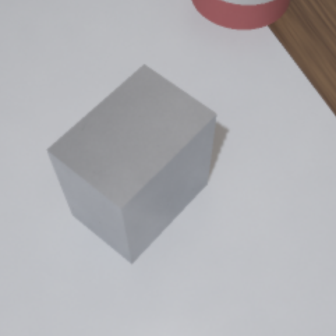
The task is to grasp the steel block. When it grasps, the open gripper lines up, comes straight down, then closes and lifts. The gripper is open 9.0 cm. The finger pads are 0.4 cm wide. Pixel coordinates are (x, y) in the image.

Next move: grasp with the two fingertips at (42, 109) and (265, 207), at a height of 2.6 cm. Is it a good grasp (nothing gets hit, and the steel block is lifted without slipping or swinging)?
Yes.
